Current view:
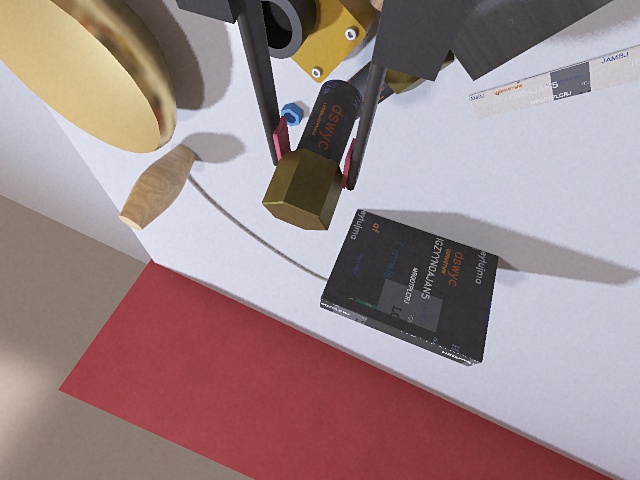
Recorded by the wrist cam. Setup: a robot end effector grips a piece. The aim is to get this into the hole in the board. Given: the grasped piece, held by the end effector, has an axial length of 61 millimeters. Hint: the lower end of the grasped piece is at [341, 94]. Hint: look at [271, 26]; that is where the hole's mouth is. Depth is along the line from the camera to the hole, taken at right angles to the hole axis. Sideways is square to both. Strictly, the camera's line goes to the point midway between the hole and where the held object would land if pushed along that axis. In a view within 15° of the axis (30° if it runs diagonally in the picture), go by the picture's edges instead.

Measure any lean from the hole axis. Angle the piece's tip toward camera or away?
away

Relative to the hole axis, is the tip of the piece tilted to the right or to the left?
left

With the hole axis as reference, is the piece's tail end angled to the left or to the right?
right

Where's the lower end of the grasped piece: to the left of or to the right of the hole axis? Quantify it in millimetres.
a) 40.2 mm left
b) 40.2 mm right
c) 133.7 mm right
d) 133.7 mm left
b

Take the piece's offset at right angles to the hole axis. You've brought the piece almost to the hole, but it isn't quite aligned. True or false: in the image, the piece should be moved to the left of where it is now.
True
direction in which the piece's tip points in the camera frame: [0.33, -0.91, 0.24]

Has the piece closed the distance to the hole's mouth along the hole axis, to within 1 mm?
no
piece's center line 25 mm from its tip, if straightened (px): [321, 132]
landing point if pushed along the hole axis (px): [348, 82]
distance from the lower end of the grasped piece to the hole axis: 40.5 mm
